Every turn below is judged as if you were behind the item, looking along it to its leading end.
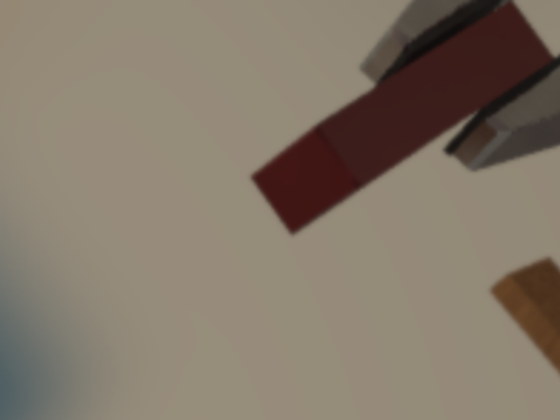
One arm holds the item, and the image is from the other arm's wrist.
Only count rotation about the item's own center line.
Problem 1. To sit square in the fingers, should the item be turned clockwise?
yes
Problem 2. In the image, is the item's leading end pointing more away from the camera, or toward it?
toward
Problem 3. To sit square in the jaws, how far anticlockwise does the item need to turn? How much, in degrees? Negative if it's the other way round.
-12
